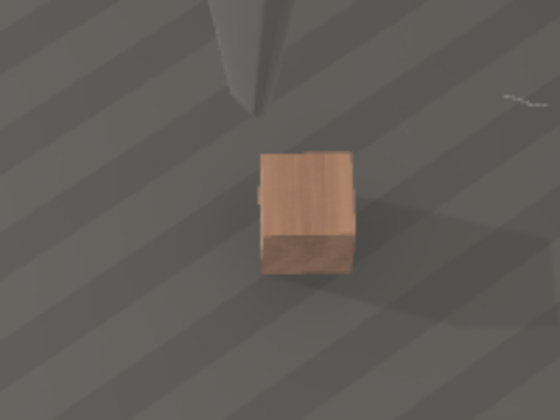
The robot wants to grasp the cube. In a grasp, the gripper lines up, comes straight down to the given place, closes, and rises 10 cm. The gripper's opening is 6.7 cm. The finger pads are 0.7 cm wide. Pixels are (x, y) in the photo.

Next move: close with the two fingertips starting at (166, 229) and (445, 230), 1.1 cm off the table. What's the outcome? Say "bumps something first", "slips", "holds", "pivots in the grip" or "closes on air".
holds
